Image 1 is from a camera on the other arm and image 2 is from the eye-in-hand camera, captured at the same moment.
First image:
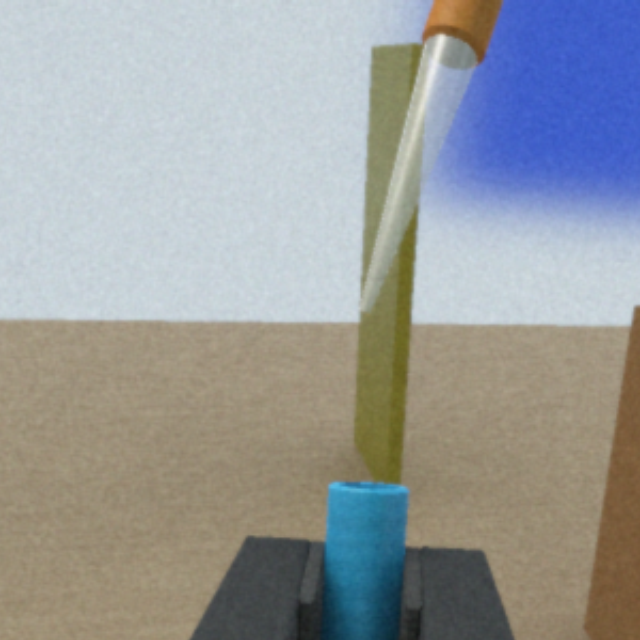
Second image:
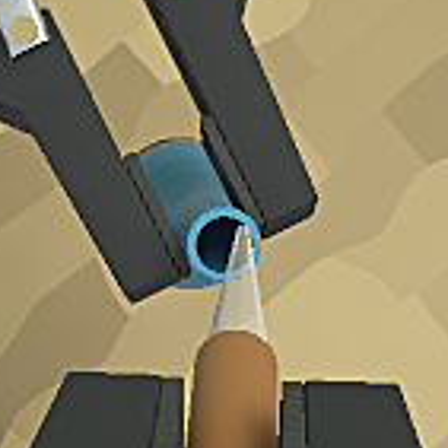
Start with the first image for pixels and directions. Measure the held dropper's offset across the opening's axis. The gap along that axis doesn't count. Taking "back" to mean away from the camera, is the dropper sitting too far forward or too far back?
too far forward

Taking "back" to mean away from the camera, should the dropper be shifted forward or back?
back

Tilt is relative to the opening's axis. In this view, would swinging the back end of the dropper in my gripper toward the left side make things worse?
No

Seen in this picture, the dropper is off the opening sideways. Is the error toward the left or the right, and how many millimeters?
Toward the left, 2.1 mm

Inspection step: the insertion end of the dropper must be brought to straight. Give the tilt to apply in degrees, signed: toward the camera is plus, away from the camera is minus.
-13°

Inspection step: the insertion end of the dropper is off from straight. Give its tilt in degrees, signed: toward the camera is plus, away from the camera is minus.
13°
